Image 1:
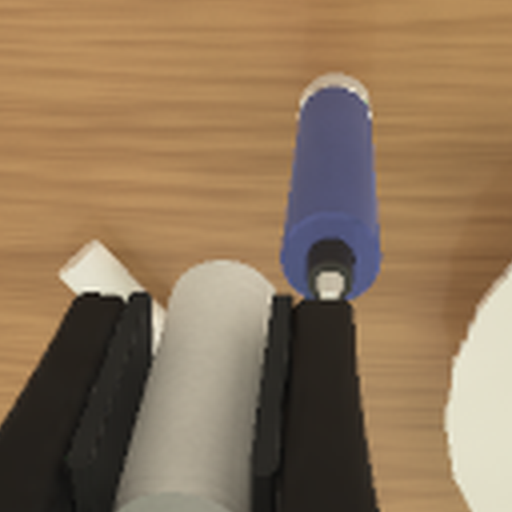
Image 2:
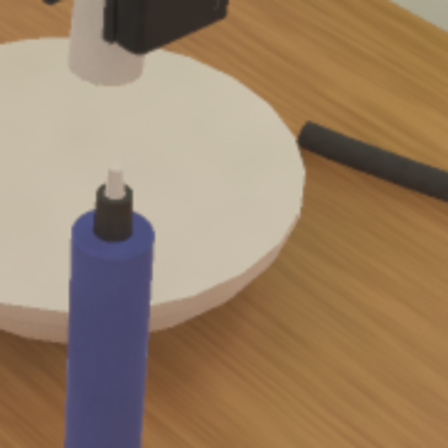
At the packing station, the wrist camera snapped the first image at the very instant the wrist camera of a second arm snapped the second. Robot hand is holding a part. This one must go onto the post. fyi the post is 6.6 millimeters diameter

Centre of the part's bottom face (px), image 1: (225, 307)
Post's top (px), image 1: (329, 298)
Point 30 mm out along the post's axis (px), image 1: (325, 419)
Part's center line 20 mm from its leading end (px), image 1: (202, 425)
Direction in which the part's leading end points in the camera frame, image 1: [0.00, -0.25, 0.97]
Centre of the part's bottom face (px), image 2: (104, 67)
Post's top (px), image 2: (116, 167)
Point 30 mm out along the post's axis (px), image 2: (123, 7)
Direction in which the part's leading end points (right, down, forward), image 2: [-0.08, 0.84, 0.54]
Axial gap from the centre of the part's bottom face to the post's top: 29.7 mm
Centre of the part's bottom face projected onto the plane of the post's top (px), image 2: (98, 229)
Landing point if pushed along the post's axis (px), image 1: (248, 204)

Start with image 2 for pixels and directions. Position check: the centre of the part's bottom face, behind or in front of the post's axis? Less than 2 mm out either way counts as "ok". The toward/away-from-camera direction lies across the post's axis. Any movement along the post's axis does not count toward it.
In front

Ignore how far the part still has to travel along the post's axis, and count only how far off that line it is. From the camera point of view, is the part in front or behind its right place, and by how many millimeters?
In front, 15.8 mm
